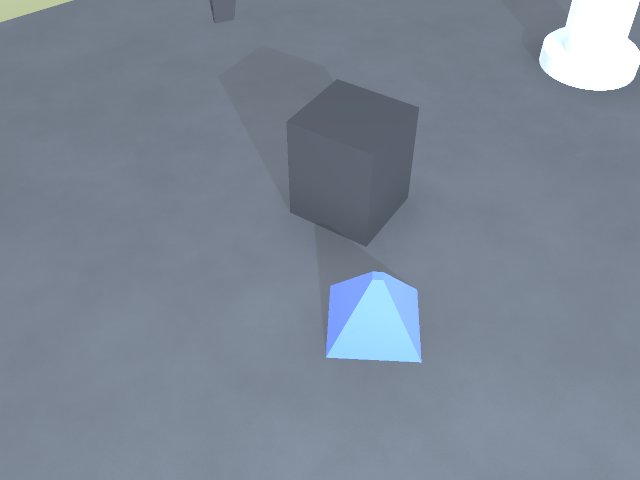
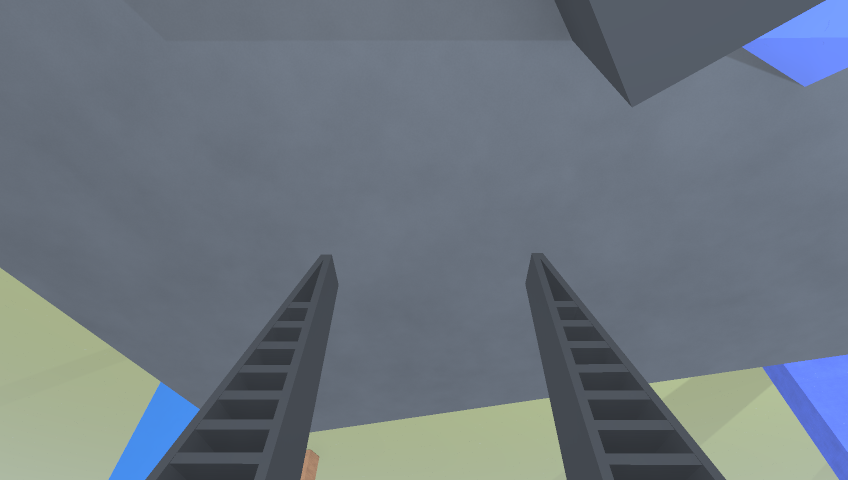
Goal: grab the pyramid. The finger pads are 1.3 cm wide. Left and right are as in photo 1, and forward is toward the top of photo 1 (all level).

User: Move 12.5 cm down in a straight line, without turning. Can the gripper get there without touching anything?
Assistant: Yes
